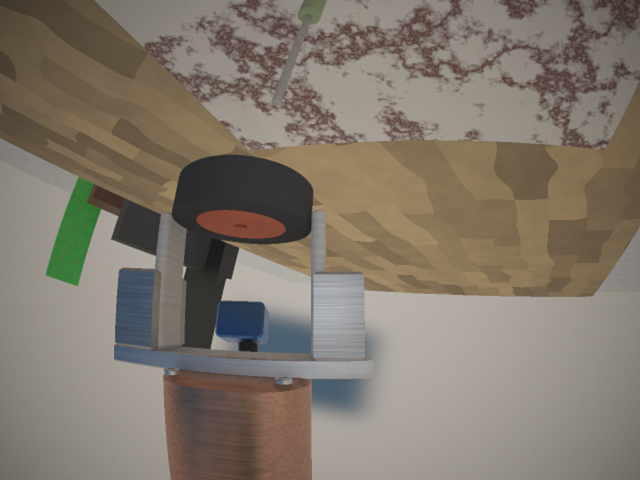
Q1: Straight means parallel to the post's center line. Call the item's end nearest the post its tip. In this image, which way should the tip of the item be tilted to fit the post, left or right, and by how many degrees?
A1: Right, 7.9 degrees
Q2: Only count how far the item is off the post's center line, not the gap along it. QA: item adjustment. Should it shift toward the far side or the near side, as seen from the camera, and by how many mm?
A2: Near side, 5.1 mm
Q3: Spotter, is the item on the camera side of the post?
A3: No
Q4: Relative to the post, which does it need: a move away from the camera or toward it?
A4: toward
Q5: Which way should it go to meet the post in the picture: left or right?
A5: Right
